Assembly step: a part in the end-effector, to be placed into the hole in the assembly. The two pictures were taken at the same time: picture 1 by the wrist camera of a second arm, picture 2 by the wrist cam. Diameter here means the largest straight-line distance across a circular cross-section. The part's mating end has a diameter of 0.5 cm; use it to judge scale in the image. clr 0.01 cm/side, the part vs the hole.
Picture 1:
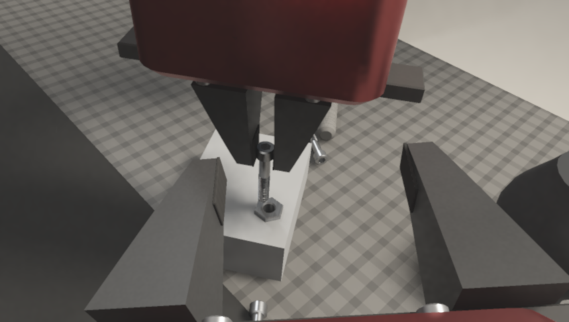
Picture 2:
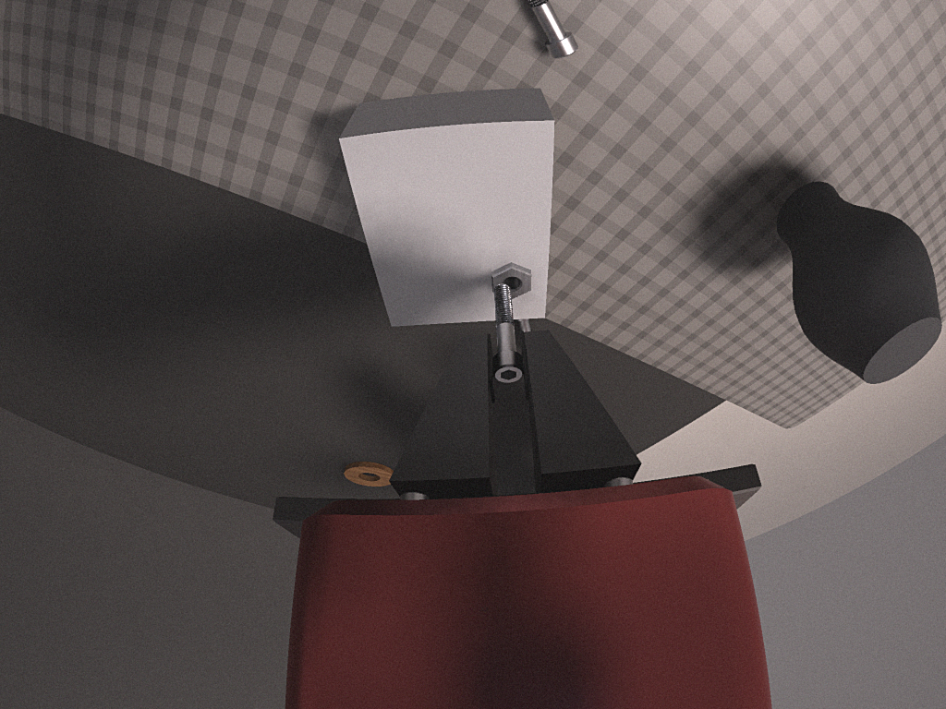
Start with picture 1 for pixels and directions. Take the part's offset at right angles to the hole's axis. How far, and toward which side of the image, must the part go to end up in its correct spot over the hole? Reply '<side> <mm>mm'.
right 2.7mm
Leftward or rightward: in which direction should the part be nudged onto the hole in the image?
Rightward
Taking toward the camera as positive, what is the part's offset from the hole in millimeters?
-1.9 mm
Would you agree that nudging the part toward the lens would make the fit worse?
No
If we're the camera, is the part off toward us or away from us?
away from us
